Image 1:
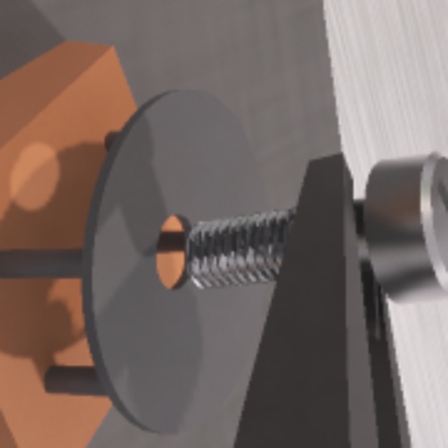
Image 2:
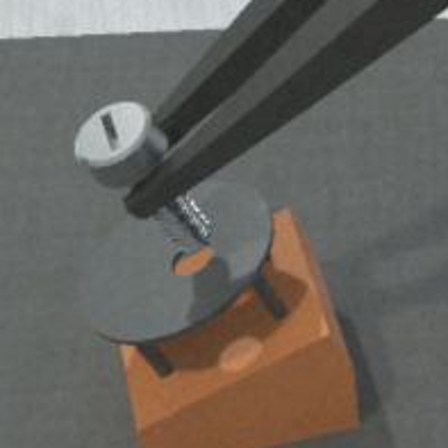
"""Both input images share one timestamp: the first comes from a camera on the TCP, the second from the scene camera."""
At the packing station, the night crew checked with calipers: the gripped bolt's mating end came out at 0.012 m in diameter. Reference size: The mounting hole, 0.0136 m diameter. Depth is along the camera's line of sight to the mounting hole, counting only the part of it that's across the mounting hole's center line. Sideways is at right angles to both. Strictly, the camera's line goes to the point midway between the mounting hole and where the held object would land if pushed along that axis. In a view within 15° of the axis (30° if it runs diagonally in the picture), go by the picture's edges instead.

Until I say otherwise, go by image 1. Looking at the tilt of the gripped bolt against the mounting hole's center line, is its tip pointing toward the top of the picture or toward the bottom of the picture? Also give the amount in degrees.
5° down
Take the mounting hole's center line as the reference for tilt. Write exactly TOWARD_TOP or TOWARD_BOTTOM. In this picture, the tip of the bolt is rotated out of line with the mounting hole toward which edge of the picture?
TOWARD_BOTTOM
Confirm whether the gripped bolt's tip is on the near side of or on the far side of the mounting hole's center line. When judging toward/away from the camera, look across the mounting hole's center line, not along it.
near side
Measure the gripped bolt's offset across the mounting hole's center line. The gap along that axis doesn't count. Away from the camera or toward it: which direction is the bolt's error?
Toward the camera.
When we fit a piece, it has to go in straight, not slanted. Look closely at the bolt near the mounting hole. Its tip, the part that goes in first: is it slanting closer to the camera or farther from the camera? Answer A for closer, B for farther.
B
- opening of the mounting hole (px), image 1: (176, 251)
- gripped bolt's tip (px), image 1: (202, 255)
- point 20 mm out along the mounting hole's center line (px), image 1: (268, 249)
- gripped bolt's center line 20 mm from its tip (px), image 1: (296, 242)
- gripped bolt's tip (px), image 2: (193, 236)
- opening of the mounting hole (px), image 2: (192, 257)
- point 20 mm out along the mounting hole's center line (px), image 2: (160, 213)
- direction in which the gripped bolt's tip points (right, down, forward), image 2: [0.28, 0.62, 0.73]
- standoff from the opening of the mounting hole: 9.1 mm
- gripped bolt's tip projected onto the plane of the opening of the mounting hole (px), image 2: (207, 256)
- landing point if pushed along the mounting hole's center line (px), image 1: (160, 256)
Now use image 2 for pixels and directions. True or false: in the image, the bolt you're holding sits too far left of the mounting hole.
False
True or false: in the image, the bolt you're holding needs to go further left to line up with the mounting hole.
True
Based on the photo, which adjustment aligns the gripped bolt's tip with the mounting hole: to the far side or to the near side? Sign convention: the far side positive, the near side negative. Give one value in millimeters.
3.7
